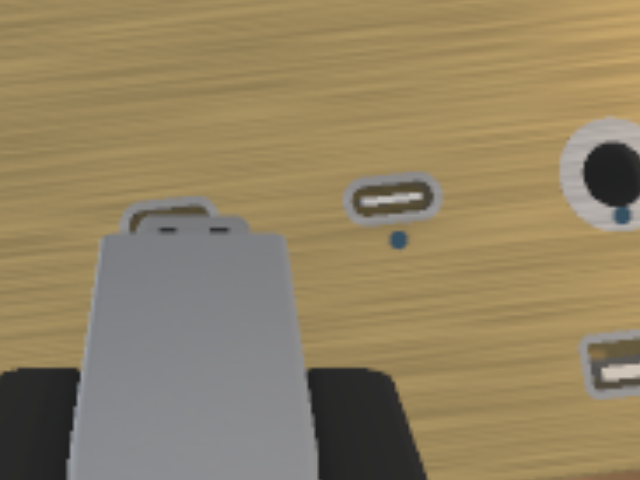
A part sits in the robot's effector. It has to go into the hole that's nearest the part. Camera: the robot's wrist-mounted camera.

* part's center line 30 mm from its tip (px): (193, 442)
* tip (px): (193, 230)
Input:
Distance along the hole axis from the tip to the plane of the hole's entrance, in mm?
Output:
Can't tell exactly from nearly end-on: roughly 58 to 77 mm. A side view would settle it.
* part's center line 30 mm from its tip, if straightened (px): (187, 222)
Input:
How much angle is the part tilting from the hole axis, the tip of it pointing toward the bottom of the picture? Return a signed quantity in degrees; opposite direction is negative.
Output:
-23
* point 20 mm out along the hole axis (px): (164, 219)
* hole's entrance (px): (169, 223)
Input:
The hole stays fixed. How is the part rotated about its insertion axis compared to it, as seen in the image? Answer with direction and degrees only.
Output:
clockwise 6 degrees
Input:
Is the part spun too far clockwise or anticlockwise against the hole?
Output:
clockwise
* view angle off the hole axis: 2°
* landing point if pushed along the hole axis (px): (199, 238)
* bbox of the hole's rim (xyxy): [128, 205, 210, 241]
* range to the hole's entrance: 18.3 cm
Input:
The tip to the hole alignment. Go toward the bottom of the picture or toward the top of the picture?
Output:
up
